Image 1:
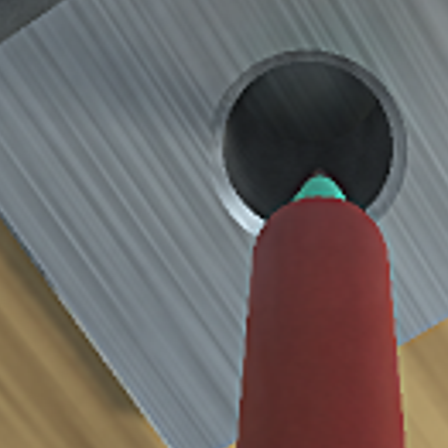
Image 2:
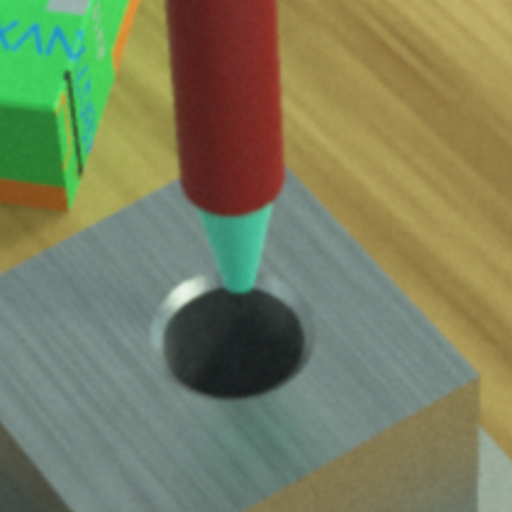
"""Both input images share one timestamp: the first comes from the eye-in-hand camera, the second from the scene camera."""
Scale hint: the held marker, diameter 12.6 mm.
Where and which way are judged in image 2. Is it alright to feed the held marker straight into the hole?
Yes. It's lined up and straight, so slide it straight in.
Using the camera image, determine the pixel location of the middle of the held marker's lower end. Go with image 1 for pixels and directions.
(320, 175)
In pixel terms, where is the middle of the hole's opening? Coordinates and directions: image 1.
(307, 153)
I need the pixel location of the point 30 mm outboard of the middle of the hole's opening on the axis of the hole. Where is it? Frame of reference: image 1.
(304, 247)
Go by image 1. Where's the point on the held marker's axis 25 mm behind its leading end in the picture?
(320, 257)
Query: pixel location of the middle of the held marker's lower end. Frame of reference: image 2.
(241, 314)
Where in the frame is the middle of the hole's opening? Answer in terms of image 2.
(232, 334)
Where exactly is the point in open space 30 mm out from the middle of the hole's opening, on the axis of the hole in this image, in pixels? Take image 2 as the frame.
(220, 180)
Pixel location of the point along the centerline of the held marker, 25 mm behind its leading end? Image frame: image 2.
(232, 185)
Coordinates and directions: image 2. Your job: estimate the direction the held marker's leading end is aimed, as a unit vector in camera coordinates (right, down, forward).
[0.08, 0.60, 0.80]
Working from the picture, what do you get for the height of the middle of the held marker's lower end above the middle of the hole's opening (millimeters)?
5.1
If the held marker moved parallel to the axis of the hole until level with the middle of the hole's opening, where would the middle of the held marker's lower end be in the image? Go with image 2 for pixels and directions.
(243, 339)
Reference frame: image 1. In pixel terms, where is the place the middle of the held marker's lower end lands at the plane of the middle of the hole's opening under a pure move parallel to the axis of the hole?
(320, 160)
